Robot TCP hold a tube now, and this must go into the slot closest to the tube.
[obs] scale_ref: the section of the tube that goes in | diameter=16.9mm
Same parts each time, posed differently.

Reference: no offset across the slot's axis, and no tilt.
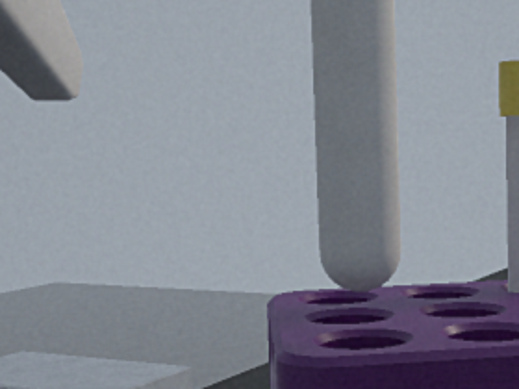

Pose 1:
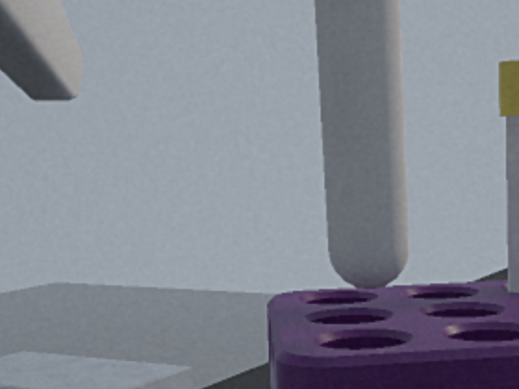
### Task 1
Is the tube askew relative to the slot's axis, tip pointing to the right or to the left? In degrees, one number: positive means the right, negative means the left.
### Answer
+1
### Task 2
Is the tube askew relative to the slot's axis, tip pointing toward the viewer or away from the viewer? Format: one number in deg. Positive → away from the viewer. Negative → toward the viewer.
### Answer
+5

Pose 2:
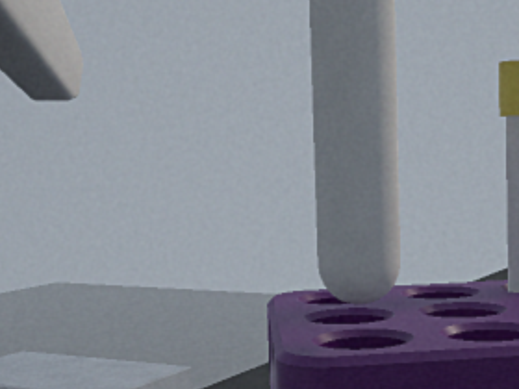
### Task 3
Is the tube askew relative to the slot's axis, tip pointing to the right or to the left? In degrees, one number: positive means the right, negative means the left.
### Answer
0
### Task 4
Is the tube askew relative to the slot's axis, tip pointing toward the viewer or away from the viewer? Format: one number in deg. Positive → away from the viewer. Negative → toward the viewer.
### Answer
+1

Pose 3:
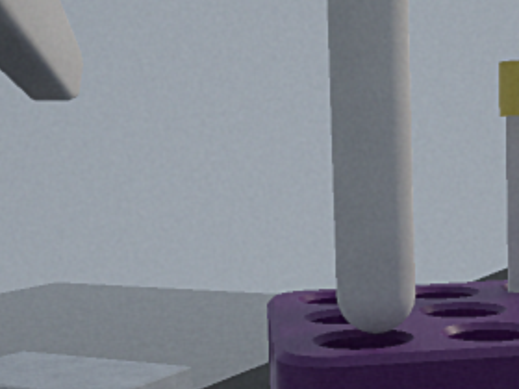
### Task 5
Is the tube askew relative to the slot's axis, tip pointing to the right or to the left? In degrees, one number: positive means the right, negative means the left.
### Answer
0
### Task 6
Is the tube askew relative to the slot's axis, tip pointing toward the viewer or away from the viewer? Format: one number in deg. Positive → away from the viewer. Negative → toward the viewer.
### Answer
-1

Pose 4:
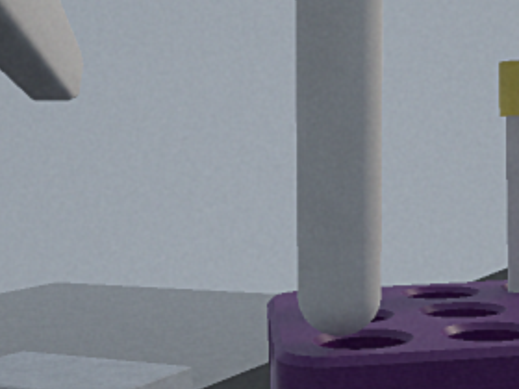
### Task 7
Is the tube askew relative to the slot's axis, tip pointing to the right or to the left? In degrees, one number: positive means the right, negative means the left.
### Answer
-2
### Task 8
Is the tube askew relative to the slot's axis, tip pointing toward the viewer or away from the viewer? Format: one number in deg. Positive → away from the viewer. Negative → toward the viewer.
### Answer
+2

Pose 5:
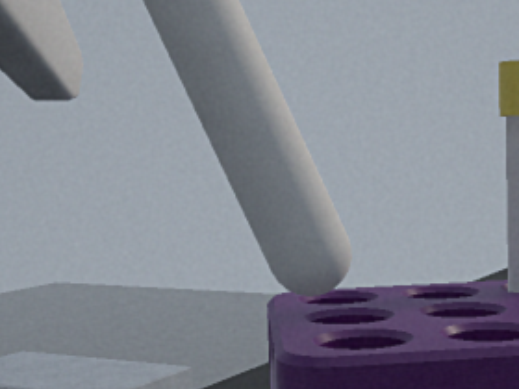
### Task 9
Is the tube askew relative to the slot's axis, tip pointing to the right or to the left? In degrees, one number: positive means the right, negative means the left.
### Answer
+23

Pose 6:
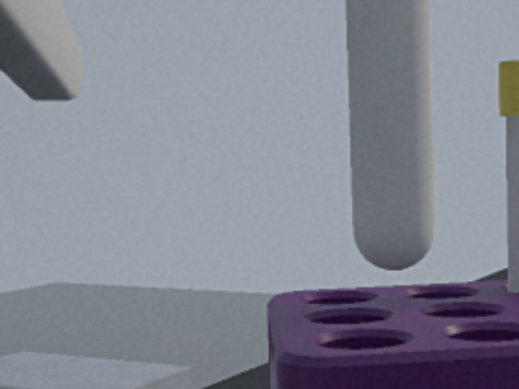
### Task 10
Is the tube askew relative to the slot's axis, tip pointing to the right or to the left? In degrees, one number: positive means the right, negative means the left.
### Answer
0
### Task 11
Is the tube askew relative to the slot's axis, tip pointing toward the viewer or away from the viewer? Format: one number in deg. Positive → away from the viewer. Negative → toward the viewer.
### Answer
0

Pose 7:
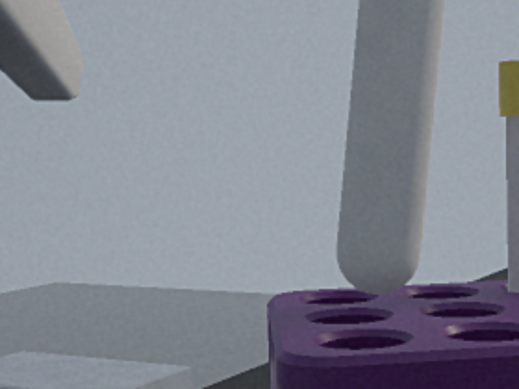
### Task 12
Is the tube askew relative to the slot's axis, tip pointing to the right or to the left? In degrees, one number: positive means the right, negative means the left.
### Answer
-7
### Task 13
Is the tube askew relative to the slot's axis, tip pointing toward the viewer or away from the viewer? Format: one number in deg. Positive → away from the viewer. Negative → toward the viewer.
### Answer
-3
